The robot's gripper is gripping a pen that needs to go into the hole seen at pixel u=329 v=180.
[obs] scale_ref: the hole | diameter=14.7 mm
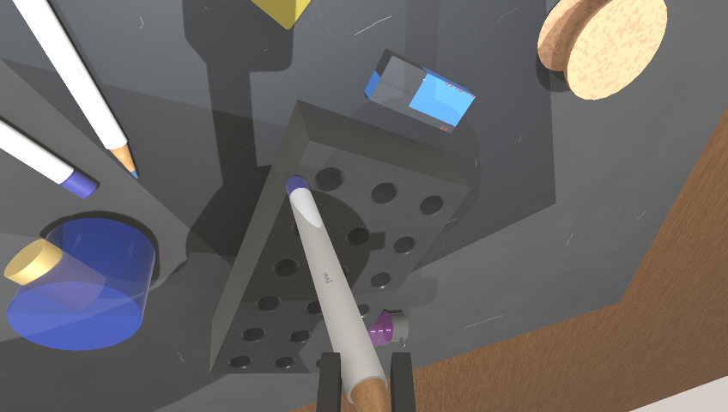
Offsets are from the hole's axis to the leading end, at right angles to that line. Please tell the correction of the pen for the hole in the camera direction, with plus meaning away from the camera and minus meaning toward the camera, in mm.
+3.7 mm

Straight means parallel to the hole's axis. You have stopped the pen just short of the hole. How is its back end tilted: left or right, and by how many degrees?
Right, 4.1°

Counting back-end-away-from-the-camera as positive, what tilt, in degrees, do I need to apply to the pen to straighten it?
9.2 degrees

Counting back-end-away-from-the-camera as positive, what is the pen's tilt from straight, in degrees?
-9.2 degrees

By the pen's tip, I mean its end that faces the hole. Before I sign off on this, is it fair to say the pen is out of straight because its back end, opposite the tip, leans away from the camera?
No

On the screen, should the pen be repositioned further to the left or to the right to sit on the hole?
It should be repositioned further to the right.

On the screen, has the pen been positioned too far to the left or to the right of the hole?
It has been positioned too far to the left.

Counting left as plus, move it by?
-16.0 mm
